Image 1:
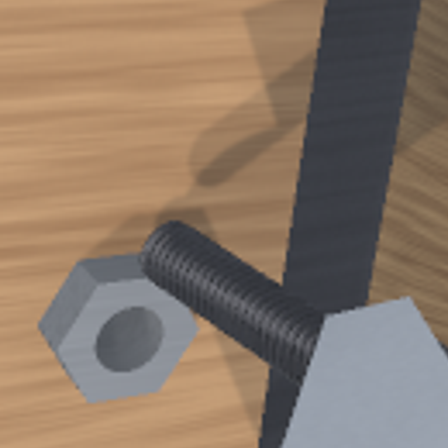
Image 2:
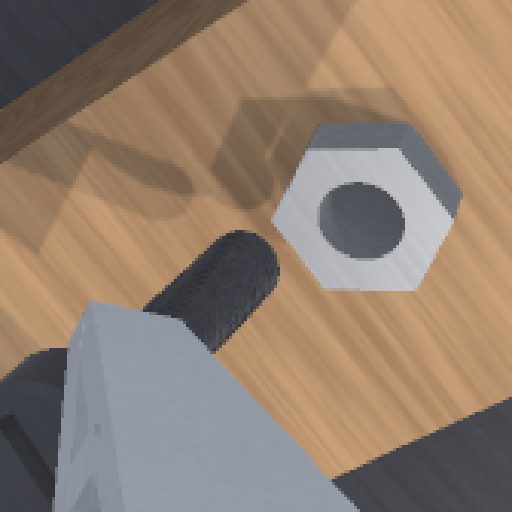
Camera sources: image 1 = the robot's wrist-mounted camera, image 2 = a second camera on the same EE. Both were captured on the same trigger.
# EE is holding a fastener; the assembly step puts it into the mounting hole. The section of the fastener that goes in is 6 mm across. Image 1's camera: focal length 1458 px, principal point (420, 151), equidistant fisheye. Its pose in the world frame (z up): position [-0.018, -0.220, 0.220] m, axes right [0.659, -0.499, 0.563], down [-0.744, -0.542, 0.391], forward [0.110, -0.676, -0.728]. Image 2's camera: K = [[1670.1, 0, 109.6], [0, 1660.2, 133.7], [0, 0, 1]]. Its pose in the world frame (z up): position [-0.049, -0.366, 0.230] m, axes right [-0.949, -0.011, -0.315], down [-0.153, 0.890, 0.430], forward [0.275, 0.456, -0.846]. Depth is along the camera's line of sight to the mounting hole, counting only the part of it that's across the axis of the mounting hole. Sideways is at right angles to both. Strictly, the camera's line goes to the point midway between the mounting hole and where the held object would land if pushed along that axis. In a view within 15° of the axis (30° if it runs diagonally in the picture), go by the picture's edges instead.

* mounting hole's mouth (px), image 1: (129, 340)
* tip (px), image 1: (166, 250)
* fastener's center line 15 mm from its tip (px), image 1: (277, 325)
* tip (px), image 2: (246, 264)
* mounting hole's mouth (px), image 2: (361, 221)
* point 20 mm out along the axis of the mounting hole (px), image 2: (304, 363)
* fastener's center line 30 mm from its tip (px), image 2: (72, 437)
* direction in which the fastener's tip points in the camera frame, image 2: [0.43, -0.30, 0.85]
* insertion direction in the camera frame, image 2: [0.31, -0.43, 0.85]
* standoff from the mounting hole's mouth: 1 mm
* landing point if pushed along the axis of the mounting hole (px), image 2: (250, 254)
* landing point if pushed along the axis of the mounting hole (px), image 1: (159, 243)
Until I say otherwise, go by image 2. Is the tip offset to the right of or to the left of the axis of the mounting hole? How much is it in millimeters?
left, 7 mm
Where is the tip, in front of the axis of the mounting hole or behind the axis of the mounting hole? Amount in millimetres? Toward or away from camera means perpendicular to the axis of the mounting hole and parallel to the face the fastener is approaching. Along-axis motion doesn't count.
behind, 7 mm
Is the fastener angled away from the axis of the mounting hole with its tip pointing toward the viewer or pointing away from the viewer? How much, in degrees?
away, 4 deg
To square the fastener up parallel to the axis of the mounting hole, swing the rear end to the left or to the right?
right
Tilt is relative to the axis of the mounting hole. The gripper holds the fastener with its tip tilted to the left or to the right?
The tip is tilted to the right.
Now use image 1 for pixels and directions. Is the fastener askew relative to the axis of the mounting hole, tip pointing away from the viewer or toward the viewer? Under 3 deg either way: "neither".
toward
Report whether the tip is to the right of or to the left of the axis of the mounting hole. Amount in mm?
right, 8 mm
